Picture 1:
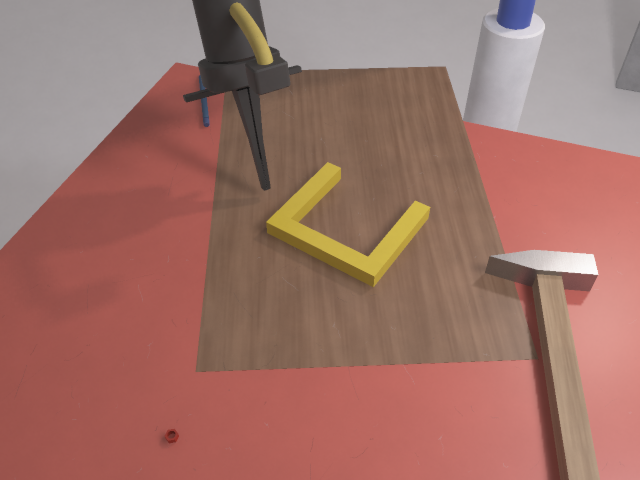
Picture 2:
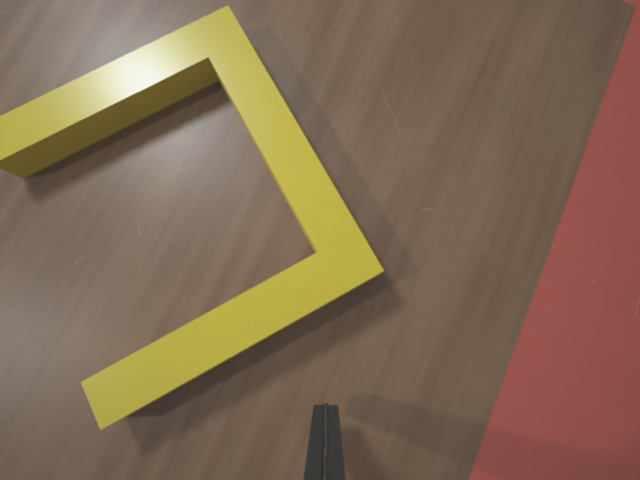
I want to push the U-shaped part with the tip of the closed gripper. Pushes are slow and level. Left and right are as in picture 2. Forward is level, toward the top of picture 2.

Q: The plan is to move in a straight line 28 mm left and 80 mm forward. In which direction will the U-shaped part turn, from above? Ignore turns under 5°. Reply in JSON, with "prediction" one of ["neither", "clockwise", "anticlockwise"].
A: {"prediction": "anticlockwise"}

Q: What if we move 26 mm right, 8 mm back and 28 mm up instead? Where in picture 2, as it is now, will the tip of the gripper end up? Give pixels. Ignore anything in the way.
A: [416, 468]

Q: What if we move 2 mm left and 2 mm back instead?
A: [321, 420]

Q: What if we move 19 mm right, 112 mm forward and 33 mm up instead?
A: [381, 75]
